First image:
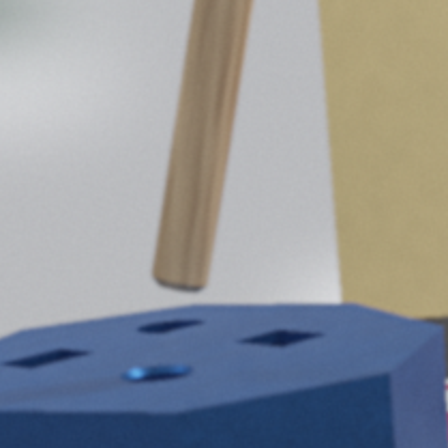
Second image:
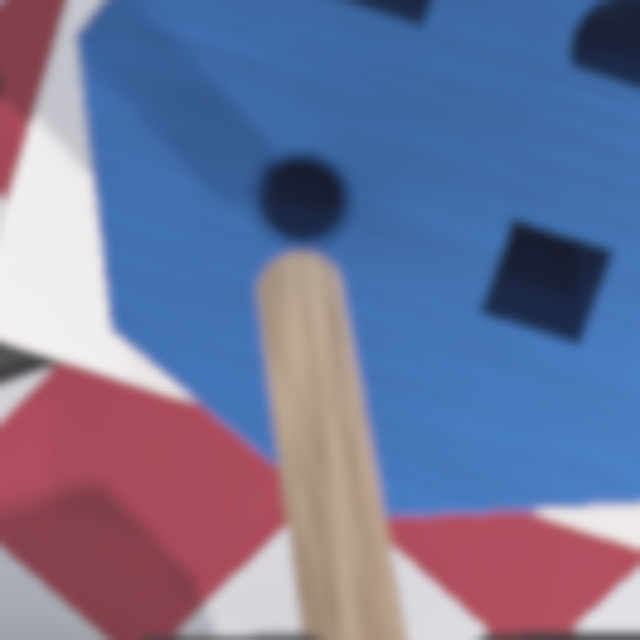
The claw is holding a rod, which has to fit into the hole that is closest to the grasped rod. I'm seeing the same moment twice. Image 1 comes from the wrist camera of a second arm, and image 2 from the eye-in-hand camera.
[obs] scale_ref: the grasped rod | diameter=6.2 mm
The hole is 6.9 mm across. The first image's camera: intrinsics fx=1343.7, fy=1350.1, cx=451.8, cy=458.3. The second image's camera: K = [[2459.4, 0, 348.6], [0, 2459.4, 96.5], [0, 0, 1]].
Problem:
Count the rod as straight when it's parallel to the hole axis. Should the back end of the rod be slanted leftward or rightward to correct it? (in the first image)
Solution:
It should be slanted leftward.
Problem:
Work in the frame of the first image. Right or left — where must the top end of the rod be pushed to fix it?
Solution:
It must be pushed to the left.
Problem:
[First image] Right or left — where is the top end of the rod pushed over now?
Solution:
It is pushed over to the right.
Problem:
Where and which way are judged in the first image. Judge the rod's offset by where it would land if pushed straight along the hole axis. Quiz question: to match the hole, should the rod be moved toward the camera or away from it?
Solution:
Away from it
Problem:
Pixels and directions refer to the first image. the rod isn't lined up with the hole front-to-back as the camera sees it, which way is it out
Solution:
forward, toward the camera
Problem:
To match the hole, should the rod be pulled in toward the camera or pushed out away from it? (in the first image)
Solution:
Pushed out
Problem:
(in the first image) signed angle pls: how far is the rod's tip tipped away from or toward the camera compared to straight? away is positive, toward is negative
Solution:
-2°
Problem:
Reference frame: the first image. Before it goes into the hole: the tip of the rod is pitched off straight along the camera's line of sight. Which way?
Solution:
Toward the lens
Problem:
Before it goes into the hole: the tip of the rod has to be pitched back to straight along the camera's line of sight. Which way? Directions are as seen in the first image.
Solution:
Away from the lens
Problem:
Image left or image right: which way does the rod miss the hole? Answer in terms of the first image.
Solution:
Image right
